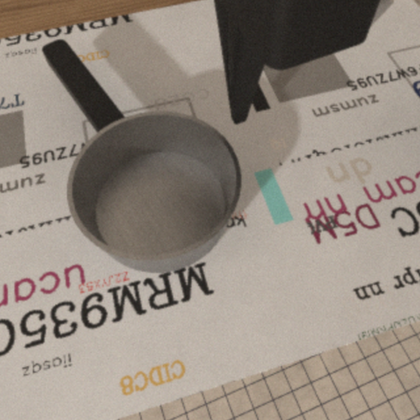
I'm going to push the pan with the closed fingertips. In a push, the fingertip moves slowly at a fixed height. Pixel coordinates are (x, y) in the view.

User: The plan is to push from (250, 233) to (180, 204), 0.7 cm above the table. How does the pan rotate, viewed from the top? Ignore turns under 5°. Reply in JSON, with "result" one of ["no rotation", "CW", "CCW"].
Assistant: {"result": "no rotation"}
